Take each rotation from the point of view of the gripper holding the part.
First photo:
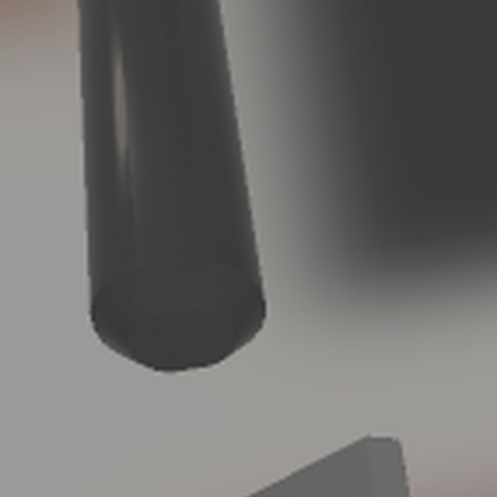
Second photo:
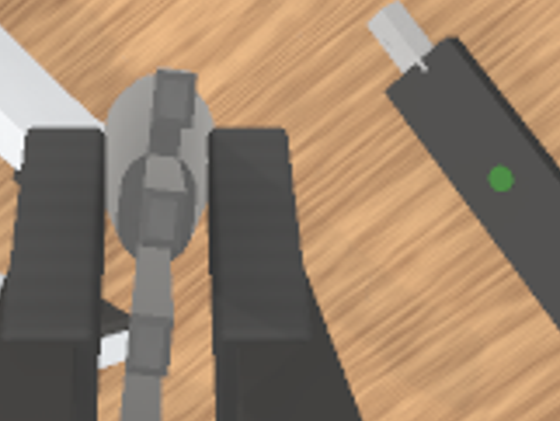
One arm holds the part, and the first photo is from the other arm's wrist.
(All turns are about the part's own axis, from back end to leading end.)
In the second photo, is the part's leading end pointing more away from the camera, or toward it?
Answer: Away

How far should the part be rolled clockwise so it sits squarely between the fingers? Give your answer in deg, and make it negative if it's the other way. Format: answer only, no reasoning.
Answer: -6.3

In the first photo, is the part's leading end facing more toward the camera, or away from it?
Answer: Toward
